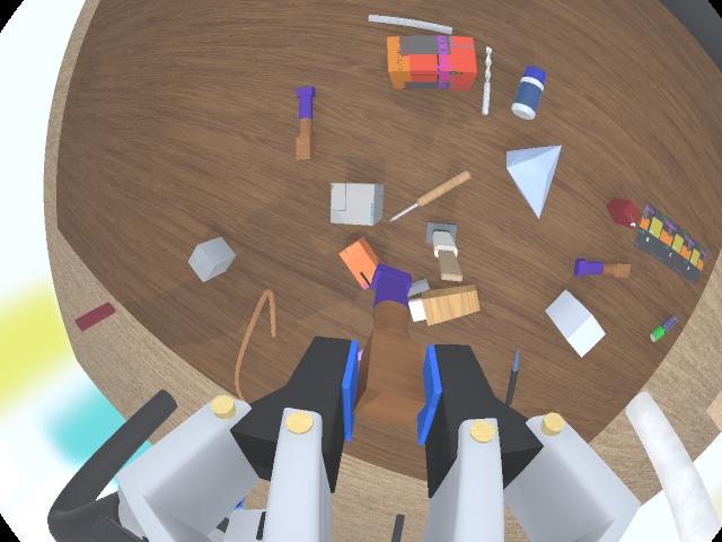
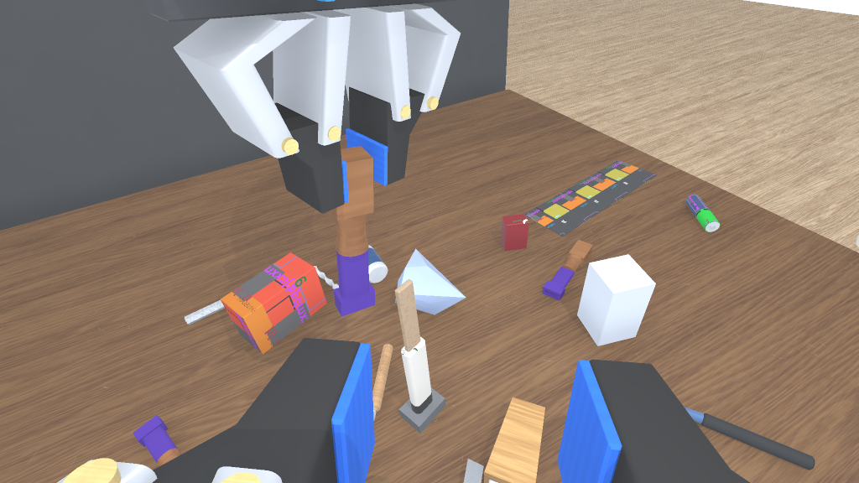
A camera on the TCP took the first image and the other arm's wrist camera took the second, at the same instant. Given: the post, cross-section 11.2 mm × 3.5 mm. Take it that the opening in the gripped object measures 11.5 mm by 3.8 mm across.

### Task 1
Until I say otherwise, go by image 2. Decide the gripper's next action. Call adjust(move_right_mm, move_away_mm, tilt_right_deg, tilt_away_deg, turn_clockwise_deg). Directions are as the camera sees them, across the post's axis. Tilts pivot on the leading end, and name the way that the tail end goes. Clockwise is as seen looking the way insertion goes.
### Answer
adjust(25.6, 16.0, -9, -1, -18)
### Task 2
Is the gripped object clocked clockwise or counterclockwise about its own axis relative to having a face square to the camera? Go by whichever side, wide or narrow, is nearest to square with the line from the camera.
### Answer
Counterclockwise
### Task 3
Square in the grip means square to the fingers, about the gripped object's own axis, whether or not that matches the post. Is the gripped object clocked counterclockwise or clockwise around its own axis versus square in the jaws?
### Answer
Clockwise
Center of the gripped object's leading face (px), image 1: [391, 276]
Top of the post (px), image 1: [452, 278]
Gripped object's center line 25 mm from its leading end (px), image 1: [391, 302]
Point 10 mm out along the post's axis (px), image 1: [453, 285]
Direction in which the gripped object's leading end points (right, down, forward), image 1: [0.09, -0.40, 0.91]
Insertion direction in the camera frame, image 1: [0.22, -0.32, 0.92]
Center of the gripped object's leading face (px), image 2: [355, 304]
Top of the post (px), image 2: [403, 285]
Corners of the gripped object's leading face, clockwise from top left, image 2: [334, 304], [367, 293], [375, 305], [341, 317]
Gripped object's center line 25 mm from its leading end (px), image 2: [353, 264]
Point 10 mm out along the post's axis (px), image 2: [401, 271]
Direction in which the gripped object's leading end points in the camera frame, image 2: [-0.07, 0.80, 0.60]
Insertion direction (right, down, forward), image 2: [0.07, 0.77, 0.63]
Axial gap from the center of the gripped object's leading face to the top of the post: 1.02 cm
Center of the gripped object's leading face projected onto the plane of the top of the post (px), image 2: [358, 318]
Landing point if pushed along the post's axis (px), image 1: [394, 269]
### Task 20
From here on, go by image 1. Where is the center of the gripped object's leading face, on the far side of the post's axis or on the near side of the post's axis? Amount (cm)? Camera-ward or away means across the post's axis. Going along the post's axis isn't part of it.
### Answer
0.26 cm to the near side
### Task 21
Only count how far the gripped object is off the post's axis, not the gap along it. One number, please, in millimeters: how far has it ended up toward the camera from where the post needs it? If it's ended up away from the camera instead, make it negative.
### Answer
+2.6 mm
